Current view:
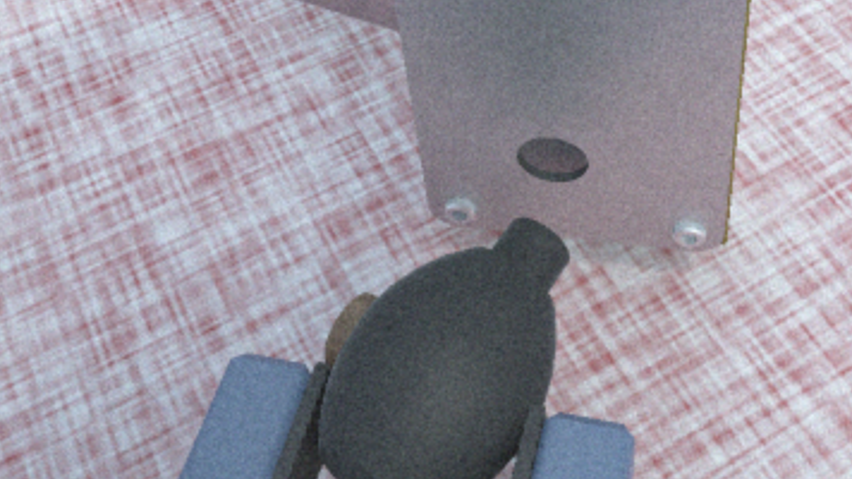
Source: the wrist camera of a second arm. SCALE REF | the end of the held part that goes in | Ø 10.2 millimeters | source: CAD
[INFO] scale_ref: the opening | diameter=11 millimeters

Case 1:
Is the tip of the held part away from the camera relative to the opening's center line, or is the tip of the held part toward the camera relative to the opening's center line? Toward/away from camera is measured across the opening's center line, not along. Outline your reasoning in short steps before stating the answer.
Tip at (541, 240), opening at (552, 160)
Gap along the axis ≈ 13.4 mm
Pushed straight in, it lands at (554, 166)
Its miss has a component of 5.4 px away from the camera
Scale that way ≈ 3.95 px/mm
Offset = 5.4 / 3.95 = 1.4 mm
=> Away
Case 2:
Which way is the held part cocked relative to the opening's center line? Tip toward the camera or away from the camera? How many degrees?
6° toward
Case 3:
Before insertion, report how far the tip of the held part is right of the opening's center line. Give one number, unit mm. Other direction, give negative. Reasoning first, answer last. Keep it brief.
Tip at (541, 240), opening at (552, 160)
Gap along the axis ≈ 13.4 mm
Pushed straight in, it lands at (554, 166)
Its miss has a component of 3.1 px right
Scale that way ≈ 6.55 px/mm
Offset = 3.1 / 6.55 = 0.5 mm
=> 0.5
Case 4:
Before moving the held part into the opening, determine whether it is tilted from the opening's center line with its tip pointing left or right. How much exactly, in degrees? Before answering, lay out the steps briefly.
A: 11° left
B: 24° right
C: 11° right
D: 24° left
Tip at (541, 240)
30 mm back along its center line: (418, 411)
If it were straight, that would be at (505, 438)
The difference has a component of 91.9 px left
At about 7.66 px/mm, that's 91.9 / 7.66 = 12.0 mm
Its rear end leans asin(12.0 / 30) = 24° that way, so its tip points right
=> B
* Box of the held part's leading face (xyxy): [513, 217, 569, 263]
